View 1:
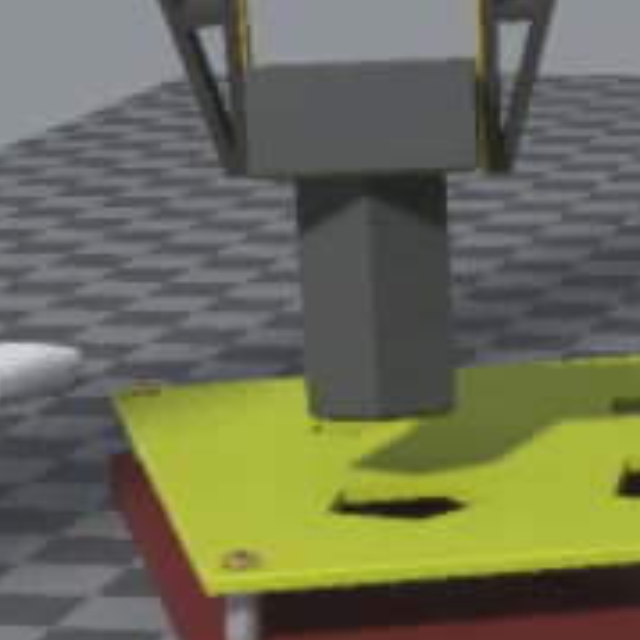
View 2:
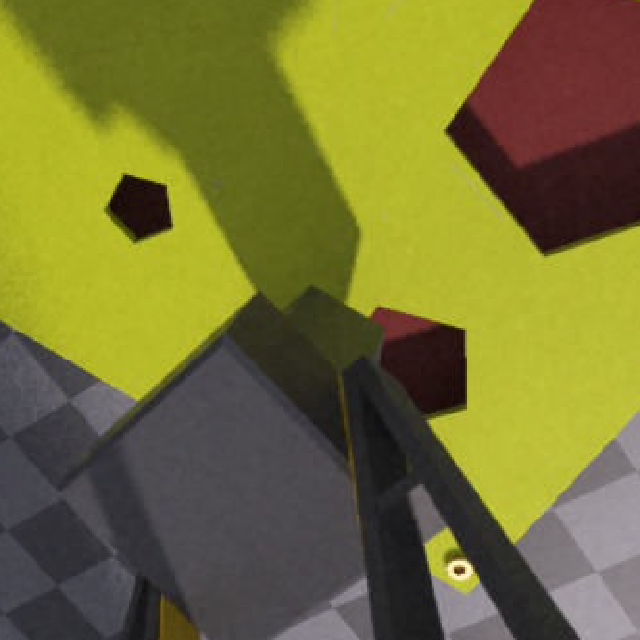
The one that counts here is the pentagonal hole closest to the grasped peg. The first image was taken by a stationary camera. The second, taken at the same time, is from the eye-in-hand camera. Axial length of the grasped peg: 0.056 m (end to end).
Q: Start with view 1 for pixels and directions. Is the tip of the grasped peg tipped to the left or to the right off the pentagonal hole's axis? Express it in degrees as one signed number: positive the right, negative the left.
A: 1
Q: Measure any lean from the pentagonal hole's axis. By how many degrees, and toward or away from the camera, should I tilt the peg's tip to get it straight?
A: 7 degrees, away from the camera.
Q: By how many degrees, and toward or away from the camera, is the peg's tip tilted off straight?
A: 7 degrees, toward the camera.
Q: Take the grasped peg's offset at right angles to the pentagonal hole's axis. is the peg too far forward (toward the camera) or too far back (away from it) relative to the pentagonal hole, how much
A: too far back, 16 mm
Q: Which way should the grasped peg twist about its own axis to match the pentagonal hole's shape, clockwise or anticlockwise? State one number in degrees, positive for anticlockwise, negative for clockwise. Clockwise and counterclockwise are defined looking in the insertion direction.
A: 13
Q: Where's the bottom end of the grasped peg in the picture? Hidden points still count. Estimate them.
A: [384, 415]
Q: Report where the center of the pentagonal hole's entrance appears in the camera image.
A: [405, 500]
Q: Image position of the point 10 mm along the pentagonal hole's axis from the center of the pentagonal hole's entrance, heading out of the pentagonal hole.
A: [402, 437]
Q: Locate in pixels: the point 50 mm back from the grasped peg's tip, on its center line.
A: [367, 97]
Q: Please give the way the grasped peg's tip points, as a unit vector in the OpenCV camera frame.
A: [0.04, 0.98, 0.18]
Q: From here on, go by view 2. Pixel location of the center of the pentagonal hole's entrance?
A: [404, 370]
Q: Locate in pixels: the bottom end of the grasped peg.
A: [323, 350]
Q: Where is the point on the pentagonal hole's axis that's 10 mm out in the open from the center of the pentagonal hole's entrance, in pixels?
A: [401, 397]
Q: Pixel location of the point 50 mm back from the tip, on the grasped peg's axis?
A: [240, 494]
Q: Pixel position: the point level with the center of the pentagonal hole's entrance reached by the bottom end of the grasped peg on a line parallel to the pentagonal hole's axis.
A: [330, 325]
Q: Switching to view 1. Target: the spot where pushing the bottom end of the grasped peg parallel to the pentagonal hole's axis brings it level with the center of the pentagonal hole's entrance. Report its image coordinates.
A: [386, 478]
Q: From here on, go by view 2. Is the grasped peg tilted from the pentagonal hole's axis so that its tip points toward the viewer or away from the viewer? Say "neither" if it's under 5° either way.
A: neither
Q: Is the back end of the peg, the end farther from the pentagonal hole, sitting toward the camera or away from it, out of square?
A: Toward the camera
